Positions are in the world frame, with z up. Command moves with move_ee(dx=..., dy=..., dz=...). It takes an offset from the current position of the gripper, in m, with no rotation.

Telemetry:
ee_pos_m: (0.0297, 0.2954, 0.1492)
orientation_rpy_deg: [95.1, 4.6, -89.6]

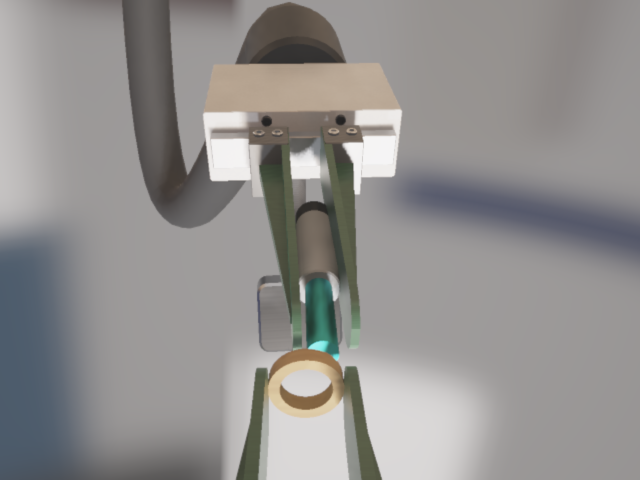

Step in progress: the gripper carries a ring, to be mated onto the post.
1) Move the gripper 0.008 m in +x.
move_ee(dx=0.0080, dy=0.0000, dz=0.0000)

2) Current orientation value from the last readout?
[95.1, 4.6, -89.6]
